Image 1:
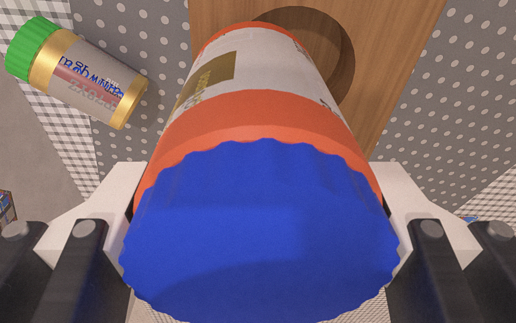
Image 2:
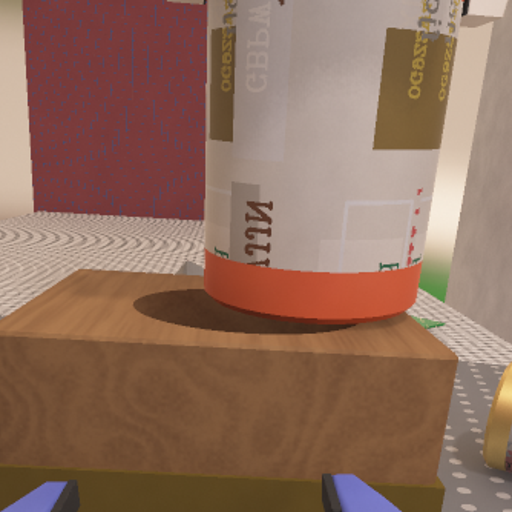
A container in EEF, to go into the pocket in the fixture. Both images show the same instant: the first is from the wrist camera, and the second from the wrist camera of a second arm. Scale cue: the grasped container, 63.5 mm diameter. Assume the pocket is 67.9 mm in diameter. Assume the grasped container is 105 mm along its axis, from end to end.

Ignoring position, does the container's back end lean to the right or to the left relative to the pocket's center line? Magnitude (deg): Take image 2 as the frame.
left, 1°

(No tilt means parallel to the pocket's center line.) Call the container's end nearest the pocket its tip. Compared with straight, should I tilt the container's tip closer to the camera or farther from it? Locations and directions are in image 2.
Closer to the camera.

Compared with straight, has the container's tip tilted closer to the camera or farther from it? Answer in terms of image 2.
Farther from the camera.

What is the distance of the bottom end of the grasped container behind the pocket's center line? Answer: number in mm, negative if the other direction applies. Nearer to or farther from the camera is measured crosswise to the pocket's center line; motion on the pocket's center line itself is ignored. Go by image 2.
+6.1

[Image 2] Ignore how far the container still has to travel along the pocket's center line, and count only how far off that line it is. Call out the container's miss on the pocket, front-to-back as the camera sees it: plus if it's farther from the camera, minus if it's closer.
+6.1 mm
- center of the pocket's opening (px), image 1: (289, 77)
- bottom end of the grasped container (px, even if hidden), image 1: (253, 86)
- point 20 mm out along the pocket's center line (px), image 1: (292, 97)
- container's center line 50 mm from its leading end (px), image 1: (255, 140)
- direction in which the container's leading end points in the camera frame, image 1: [-0.03, -0.63, 0.78]
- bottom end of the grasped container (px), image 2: (308, 295)
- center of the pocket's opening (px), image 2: (247, 308)
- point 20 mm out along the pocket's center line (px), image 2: (252, 238)
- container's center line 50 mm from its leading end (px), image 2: (324, 110)
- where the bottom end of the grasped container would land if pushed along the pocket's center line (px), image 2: (307, 308)
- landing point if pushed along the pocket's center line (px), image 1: (253, 83)

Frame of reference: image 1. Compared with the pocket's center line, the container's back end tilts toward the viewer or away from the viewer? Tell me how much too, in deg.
toward, 4°

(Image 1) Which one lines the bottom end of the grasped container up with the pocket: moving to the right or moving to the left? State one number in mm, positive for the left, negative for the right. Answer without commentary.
-18.9

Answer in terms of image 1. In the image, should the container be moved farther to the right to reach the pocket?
Yes
